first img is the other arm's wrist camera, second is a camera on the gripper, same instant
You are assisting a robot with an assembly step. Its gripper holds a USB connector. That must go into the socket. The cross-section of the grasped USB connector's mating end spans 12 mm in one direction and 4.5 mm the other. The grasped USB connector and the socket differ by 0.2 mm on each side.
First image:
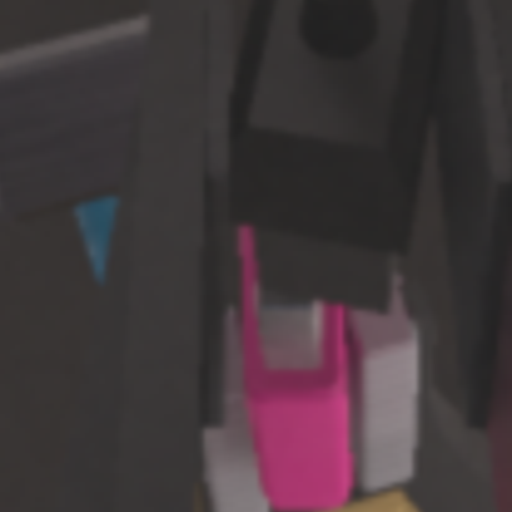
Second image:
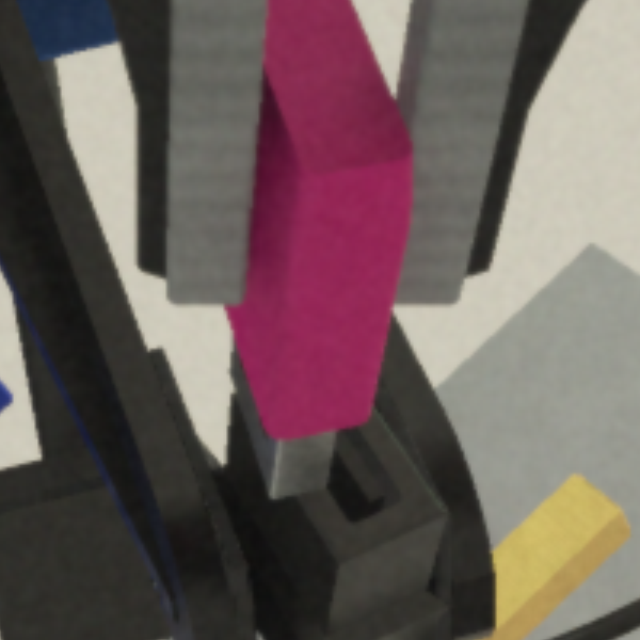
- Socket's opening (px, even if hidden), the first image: (344, 194)
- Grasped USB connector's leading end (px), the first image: (284, 230)
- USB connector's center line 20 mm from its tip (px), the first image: (295, 332)
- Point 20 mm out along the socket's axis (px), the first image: (348, 299)
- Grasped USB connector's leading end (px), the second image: (276, 429)
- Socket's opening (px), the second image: (337, 450)
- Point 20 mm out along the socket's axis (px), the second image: (362, 305)
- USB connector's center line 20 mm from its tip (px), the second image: (297, 279)
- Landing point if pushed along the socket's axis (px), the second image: (274, 447)
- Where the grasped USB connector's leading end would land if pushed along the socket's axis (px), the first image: (282, 214)
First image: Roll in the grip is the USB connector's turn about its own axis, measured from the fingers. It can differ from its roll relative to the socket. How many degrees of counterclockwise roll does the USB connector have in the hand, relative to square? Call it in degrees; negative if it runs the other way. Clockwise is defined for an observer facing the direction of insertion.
14
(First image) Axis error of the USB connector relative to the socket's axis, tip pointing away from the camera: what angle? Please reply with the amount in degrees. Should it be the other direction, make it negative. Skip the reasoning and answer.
0
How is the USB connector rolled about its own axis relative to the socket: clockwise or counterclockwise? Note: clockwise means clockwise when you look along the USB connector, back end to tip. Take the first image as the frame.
Clockwise
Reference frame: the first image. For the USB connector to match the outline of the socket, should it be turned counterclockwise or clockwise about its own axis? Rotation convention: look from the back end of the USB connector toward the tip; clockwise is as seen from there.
Counterclockwise
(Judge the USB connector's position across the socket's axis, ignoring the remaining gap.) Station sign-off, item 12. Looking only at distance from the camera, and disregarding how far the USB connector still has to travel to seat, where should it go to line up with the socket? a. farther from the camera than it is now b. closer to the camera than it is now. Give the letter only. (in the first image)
a
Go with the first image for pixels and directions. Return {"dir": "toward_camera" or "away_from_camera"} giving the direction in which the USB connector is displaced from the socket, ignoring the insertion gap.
{"dir": "toward_camera"}
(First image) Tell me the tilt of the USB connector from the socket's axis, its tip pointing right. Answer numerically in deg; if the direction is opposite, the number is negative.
-1
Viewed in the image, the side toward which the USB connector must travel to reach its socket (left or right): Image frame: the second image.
Right
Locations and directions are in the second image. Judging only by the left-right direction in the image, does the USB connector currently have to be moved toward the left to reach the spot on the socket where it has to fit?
No
